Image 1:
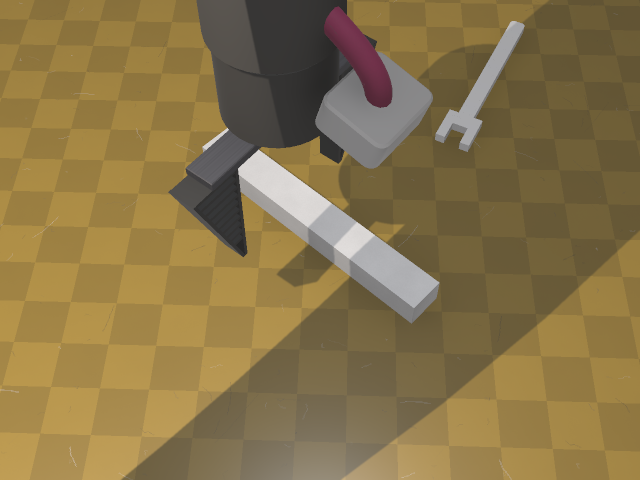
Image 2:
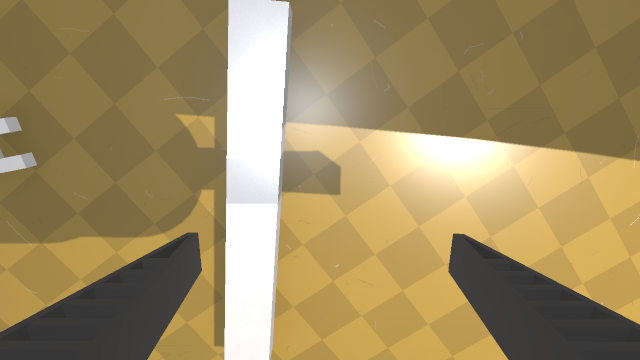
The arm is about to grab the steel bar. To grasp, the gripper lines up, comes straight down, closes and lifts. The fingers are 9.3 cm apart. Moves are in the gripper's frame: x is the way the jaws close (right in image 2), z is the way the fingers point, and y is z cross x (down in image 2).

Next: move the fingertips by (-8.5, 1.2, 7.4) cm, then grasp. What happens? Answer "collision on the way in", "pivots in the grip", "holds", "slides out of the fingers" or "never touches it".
collision on the way in

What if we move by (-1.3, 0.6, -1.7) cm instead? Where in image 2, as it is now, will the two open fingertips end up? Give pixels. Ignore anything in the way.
(143, 294) and (429, 295)

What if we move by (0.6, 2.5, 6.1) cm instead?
(252, 239) and (415, 239)
